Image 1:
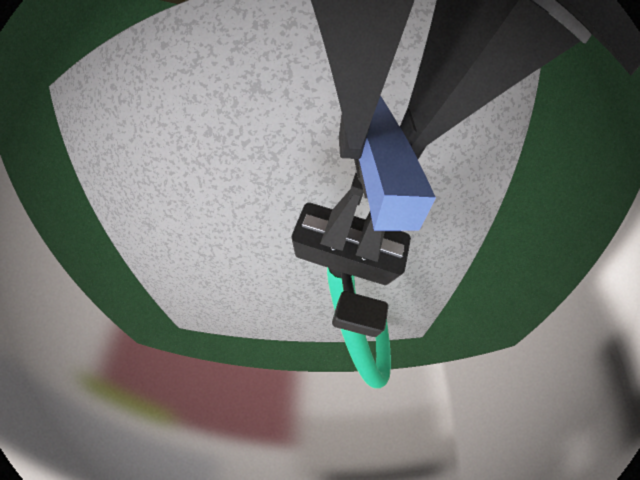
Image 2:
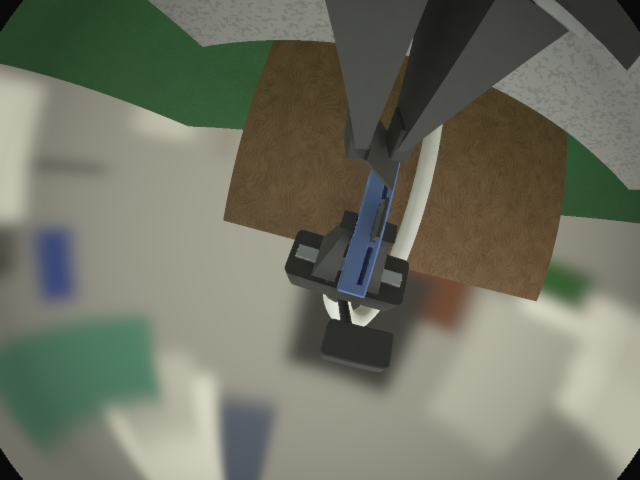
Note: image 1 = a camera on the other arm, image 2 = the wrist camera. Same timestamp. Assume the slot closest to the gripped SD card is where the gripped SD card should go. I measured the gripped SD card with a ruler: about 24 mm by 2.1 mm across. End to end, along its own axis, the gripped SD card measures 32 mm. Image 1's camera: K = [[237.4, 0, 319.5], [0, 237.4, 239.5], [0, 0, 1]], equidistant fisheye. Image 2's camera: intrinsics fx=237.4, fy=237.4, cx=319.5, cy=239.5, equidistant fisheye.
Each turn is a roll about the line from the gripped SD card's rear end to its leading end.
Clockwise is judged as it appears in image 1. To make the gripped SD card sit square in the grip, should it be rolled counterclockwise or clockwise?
Clockwise

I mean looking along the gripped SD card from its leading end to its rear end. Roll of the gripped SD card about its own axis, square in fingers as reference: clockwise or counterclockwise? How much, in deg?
24 degrees counterclockwise

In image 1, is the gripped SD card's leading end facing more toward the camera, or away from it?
Toward

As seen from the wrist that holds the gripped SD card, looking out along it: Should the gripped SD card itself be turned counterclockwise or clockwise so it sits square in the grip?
Counterclockwise

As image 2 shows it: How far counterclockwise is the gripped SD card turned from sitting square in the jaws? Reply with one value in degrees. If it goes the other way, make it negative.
-24
